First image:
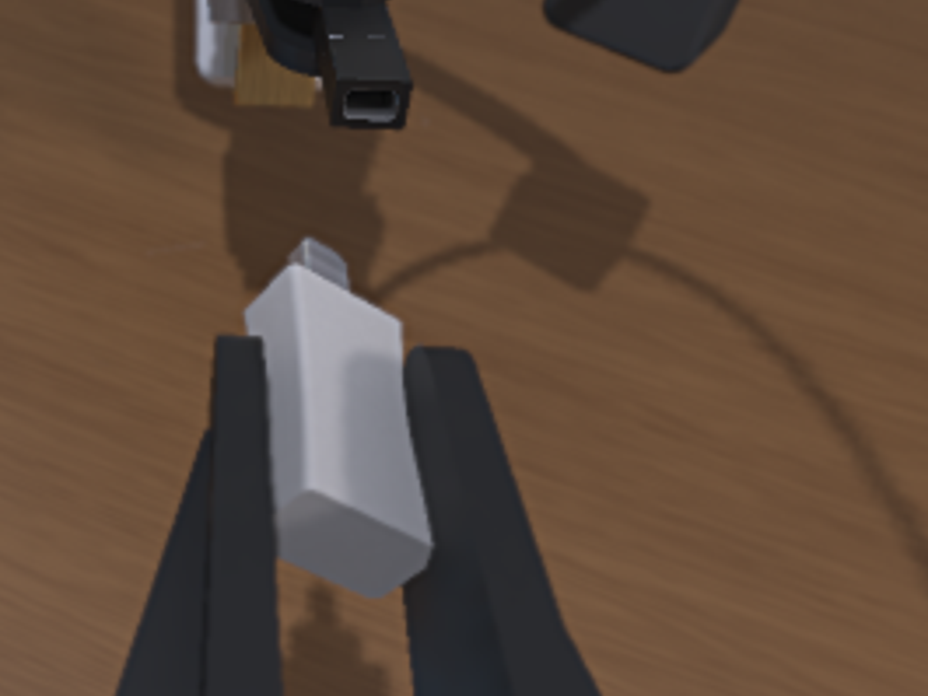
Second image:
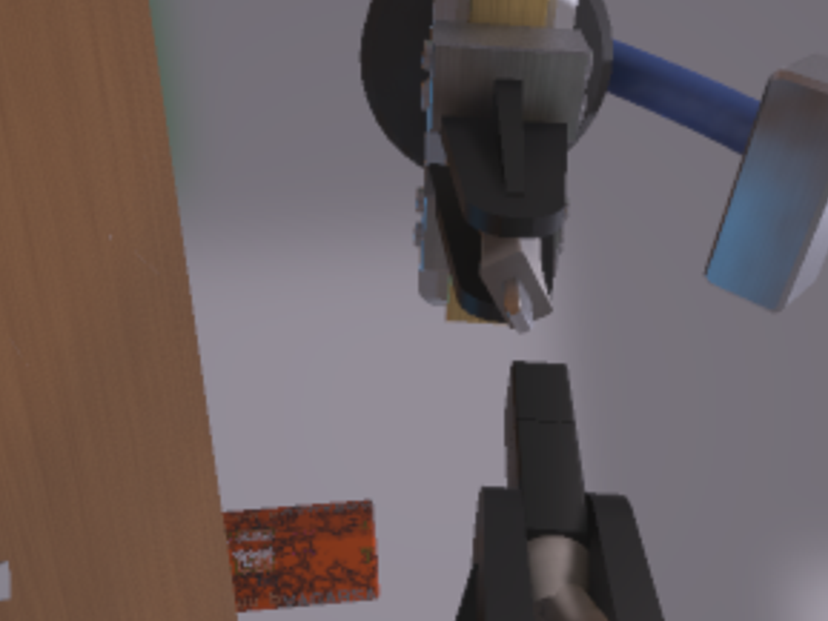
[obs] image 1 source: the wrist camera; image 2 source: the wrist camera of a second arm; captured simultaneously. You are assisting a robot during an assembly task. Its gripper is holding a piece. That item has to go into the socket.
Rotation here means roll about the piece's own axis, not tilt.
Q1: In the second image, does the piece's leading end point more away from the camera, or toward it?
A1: Toward

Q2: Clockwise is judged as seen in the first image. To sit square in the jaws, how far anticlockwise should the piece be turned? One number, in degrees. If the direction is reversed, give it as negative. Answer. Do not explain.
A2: 31.3

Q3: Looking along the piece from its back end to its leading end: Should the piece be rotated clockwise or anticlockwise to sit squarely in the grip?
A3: Anticlockwise

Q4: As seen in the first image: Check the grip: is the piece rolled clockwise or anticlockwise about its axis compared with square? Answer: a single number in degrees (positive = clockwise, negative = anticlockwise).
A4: 31.3

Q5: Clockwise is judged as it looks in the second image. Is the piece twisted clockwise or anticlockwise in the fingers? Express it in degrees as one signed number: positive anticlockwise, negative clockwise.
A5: 31.3
